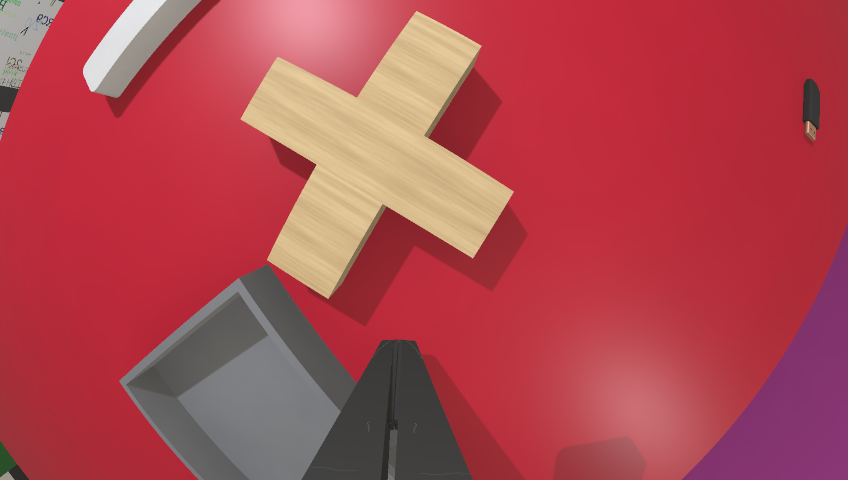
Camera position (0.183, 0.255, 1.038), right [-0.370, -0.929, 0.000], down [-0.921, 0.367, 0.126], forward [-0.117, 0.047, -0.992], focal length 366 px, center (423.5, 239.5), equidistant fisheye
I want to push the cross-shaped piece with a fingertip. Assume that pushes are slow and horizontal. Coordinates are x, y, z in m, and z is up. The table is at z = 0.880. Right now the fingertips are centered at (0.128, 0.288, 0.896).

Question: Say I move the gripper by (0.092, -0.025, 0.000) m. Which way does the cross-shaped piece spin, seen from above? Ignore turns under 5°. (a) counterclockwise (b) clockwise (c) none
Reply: c
